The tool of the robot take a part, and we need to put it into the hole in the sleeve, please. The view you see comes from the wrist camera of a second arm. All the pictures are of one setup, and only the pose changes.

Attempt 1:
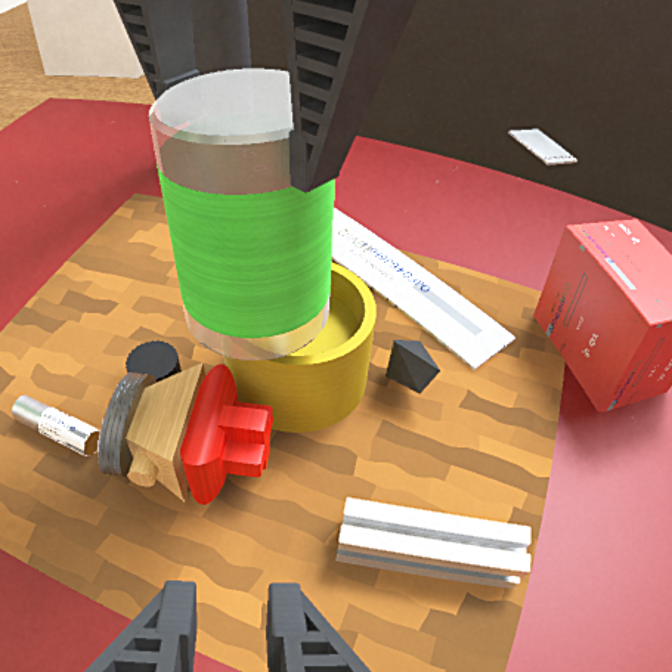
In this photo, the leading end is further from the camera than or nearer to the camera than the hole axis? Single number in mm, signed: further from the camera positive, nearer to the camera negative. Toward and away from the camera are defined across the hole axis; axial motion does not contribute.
-15.9

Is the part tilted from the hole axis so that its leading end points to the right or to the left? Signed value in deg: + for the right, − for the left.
0

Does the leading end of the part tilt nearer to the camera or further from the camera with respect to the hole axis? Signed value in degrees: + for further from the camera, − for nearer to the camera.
0

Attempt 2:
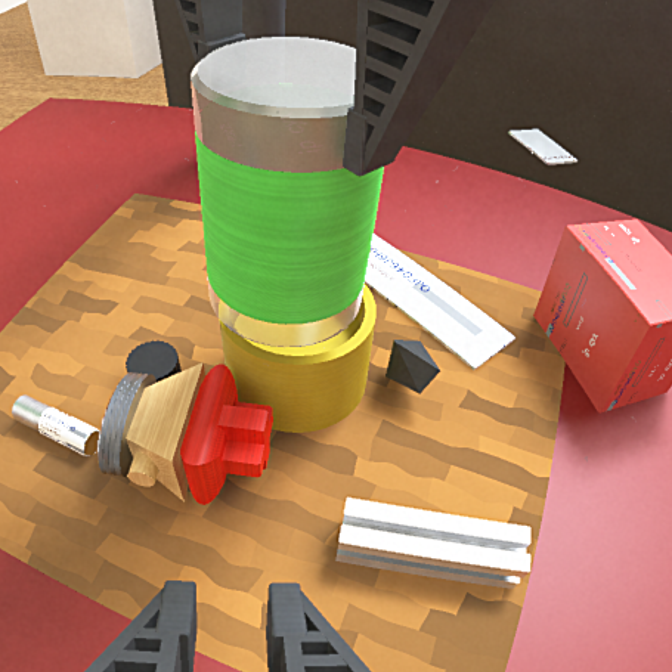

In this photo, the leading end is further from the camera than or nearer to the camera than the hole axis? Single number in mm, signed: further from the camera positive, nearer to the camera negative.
-21.2

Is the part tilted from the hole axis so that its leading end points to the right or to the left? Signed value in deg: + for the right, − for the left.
-3

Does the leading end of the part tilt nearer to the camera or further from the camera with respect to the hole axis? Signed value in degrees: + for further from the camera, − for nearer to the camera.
3

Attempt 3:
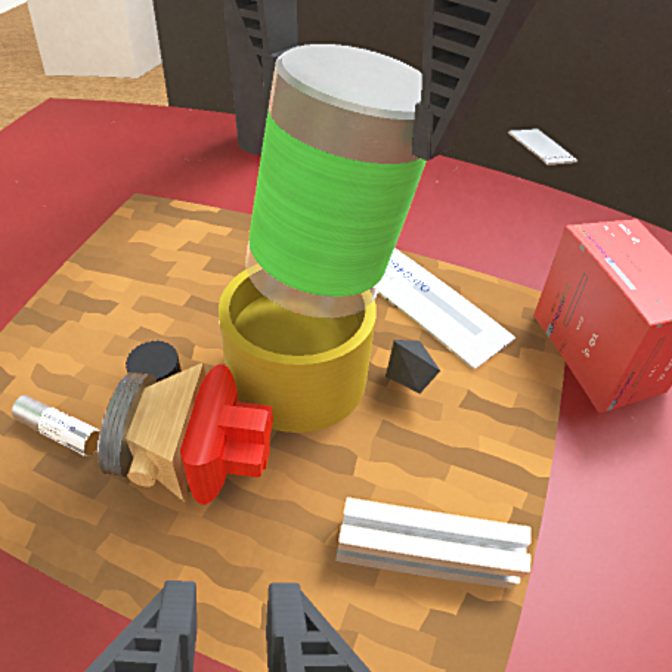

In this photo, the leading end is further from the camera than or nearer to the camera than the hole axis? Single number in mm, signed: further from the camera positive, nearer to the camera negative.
6.0

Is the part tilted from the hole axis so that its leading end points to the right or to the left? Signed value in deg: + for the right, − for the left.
-10

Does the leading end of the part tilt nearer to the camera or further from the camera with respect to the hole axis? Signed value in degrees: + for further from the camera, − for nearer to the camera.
2

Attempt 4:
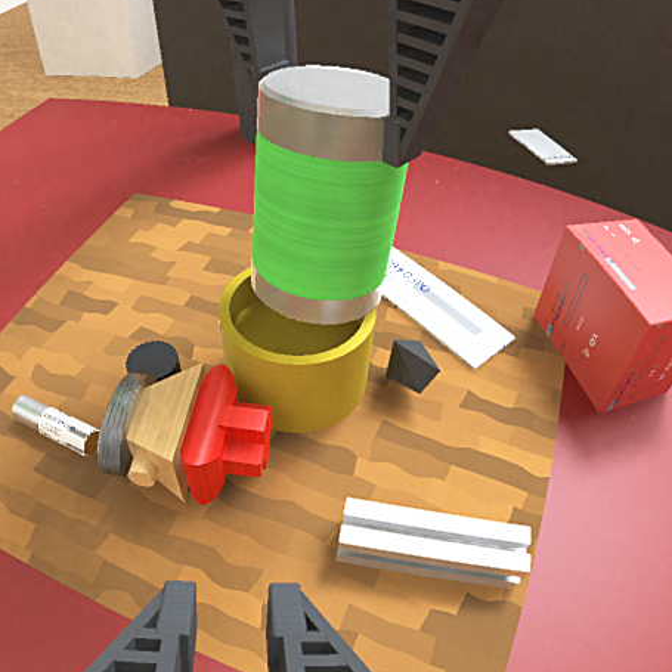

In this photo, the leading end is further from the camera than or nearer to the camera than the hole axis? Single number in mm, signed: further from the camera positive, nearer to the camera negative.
10.0

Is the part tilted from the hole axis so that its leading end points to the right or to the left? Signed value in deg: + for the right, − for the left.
-5

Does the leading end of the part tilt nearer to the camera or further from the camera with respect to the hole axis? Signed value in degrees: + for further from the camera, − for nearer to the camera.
-5

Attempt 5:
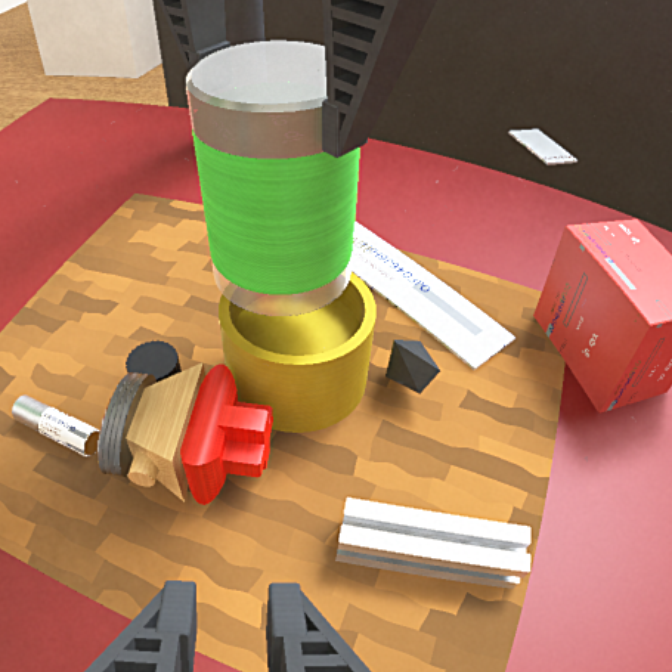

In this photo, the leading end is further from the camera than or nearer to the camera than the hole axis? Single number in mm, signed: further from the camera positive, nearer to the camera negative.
5.5

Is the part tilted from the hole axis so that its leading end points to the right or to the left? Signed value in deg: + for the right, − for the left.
0

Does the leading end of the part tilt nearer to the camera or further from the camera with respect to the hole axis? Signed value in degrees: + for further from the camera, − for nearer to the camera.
3

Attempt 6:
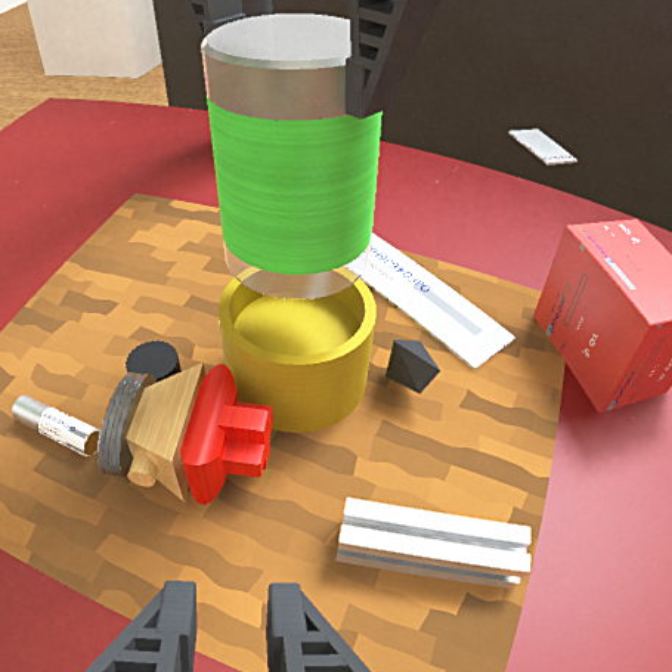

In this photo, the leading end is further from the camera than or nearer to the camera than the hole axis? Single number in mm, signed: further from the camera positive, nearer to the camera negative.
0.0

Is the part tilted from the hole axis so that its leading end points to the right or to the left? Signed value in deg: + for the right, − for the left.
0

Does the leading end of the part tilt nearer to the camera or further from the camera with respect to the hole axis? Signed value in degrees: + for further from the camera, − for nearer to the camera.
0

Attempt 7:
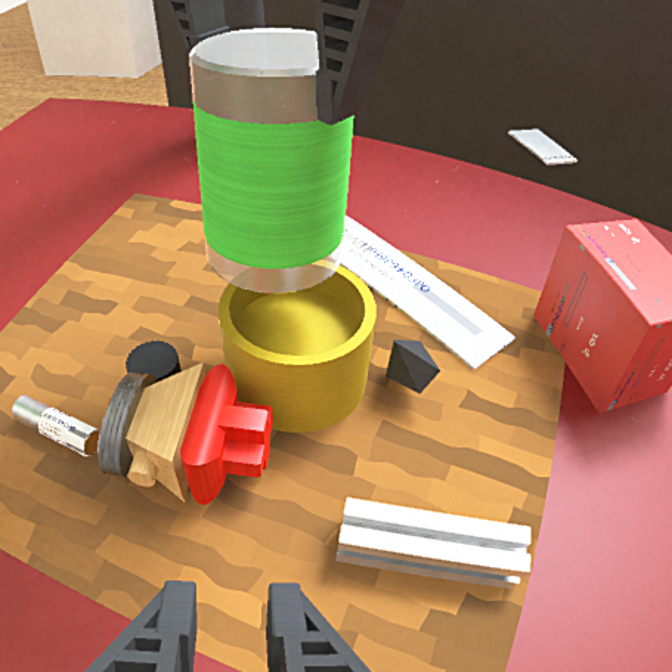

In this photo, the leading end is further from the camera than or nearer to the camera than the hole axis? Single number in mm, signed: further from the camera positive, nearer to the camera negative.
13.6

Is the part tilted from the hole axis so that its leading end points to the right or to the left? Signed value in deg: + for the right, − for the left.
-2

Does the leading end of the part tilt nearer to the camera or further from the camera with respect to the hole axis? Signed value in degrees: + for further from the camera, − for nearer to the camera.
-2

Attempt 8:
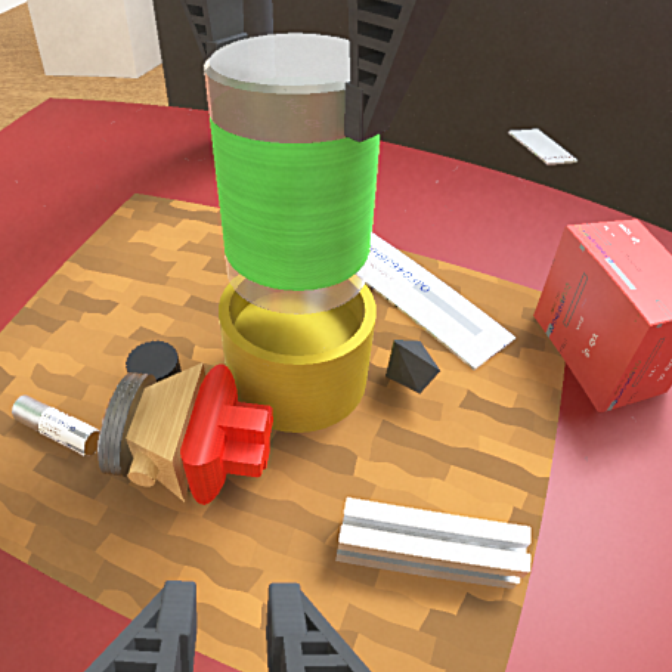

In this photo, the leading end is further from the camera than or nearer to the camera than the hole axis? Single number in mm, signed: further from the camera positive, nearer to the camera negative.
0.5

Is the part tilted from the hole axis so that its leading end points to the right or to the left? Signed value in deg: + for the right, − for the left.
0

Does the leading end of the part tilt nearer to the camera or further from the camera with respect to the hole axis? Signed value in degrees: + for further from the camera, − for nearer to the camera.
0
